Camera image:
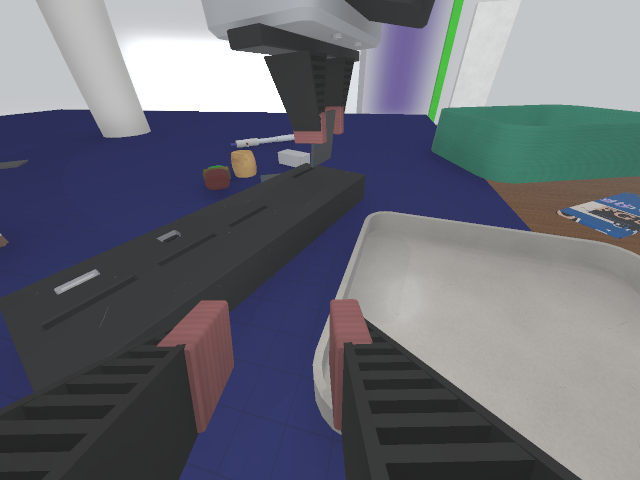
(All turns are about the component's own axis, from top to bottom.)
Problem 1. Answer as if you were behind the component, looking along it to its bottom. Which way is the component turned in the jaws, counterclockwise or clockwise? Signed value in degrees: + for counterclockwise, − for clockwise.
-8
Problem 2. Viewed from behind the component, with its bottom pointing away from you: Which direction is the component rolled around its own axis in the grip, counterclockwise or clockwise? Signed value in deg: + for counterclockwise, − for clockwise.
-8
